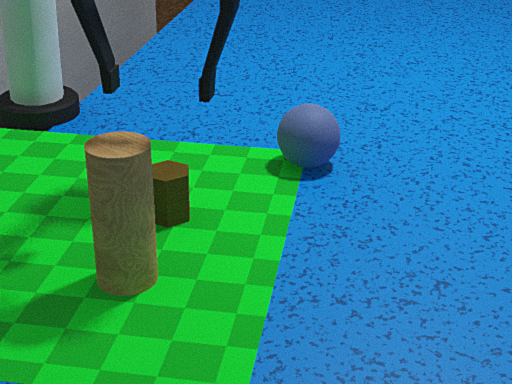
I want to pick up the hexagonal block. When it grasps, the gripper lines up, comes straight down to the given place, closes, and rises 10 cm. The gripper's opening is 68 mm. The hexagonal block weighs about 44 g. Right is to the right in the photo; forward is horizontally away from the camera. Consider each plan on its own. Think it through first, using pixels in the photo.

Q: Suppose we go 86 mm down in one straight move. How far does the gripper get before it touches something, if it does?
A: Path of the gripper's tip: [158, 94] to [163, 194]
Height above the table: 121 mm to 36 mm
Nothing is in the way.
Answer: All the way

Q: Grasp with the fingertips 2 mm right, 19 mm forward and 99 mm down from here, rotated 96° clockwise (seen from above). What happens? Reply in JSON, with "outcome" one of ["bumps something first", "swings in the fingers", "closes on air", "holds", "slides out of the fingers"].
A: Open fingertips: [151, 217] and [184, 181]
Their height above the table: 22 mm
Way in: clear.
The fingers overlap it by 21 mm from their tips.
Width at the pads: 36 mm
Once gripped, the pads press on it head-on.
Weight: about 44 g
Center of mass: [167, 193], 5 mm horizontally from the middle of where it's gripped
The pads can hold that.
Answer: {"outcome": "holds"}

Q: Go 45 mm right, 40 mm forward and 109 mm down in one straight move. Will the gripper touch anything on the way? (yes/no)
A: Path of the gripper's tip: [158, 94] to [221, 197]
Height above the table: 121 mm to 13 mm
After 90 mm, a finger hits the hexagonal block at [163, 171].
Answer: yes
